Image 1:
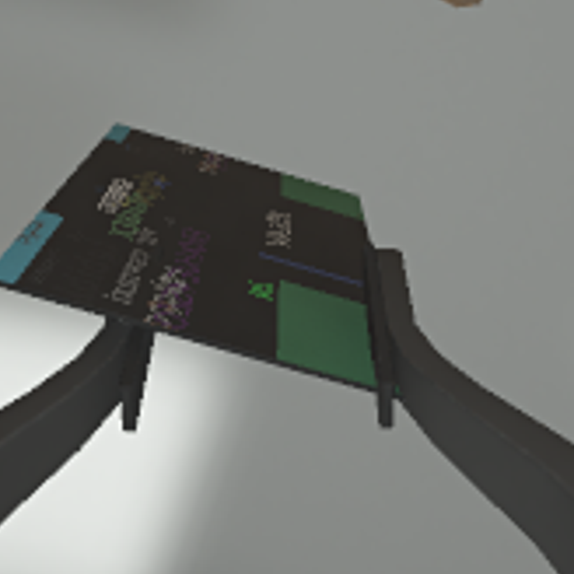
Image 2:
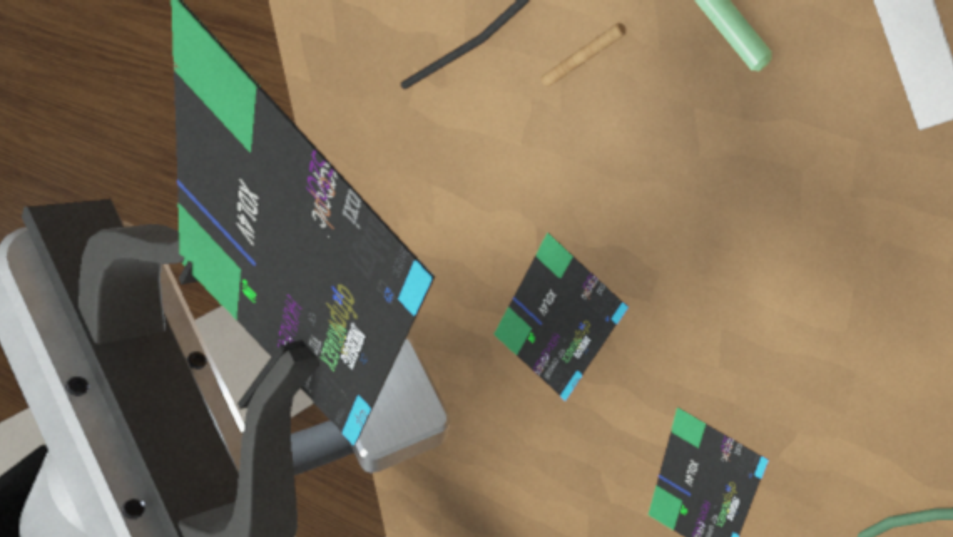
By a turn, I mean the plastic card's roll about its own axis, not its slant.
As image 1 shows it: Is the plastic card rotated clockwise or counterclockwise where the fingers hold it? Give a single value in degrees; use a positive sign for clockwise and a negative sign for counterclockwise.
17
